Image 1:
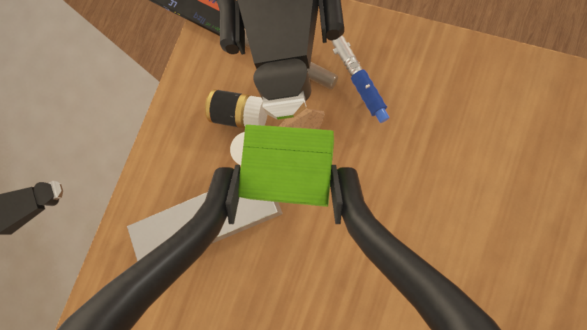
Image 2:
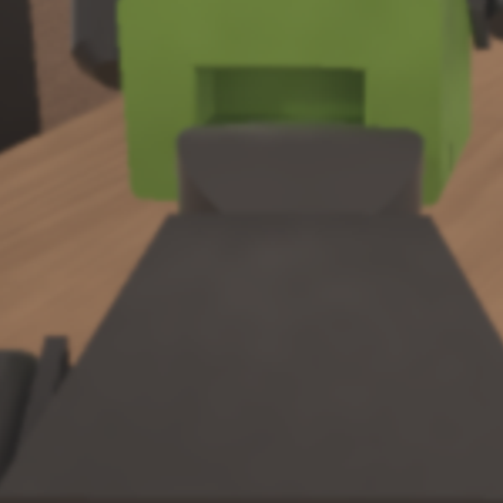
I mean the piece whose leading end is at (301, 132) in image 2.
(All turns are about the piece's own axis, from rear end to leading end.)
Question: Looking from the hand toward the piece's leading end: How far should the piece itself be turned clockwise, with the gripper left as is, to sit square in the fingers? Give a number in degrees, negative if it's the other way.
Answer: -2.0

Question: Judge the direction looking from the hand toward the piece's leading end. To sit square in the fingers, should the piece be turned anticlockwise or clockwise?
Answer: anticlockwise

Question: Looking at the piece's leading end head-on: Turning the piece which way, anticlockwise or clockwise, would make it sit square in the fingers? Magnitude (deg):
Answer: 2.0° clockwise
